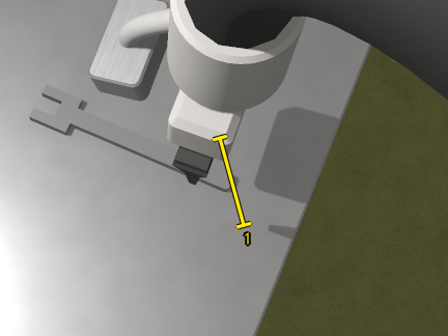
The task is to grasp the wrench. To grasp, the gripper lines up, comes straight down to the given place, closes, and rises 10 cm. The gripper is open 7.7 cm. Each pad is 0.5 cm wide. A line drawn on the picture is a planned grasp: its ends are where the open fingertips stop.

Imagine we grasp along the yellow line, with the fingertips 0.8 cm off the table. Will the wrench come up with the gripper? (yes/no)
no
